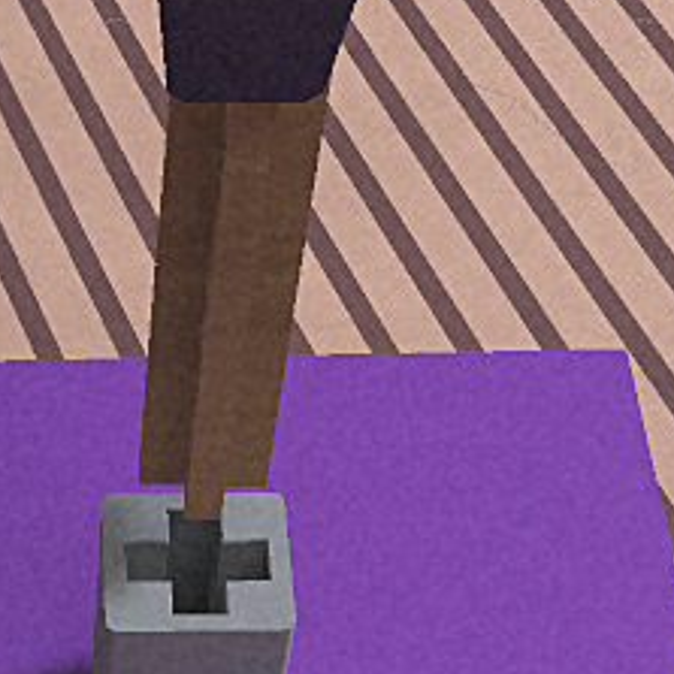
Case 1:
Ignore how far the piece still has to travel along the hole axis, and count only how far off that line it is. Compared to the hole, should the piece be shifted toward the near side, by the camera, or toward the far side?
Toward the near side, 6 mm.
